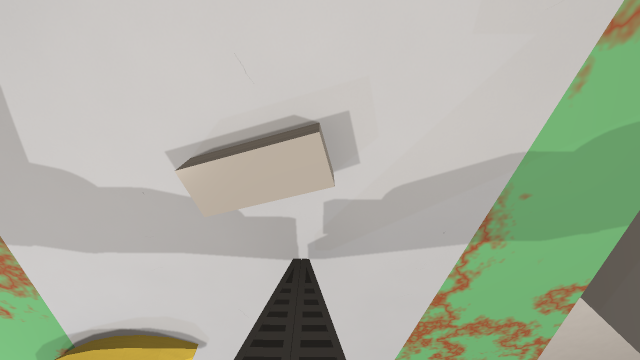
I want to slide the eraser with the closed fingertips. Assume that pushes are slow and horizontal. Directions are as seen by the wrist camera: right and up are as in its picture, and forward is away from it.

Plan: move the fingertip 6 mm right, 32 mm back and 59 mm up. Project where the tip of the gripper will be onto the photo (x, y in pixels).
[310, 149]

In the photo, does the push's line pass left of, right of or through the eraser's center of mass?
Right of it

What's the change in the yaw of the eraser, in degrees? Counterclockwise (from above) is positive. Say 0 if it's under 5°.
35
